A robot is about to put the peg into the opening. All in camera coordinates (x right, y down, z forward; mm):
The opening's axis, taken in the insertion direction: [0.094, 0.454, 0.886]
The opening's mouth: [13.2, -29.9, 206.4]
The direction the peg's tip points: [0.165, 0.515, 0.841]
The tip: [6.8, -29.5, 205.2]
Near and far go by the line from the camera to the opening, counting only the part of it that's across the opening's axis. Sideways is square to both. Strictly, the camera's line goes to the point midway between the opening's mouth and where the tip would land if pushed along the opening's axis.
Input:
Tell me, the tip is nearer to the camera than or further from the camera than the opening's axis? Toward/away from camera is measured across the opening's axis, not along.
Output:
nearer
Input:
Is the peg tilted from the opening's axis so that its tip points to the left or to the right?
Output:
right
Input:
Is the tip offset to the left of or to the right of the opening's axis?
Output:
left
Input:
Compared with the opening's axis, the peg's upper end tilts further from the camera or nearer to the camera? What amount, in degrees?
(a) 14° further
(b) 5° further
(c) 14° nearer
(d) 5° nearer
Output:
b
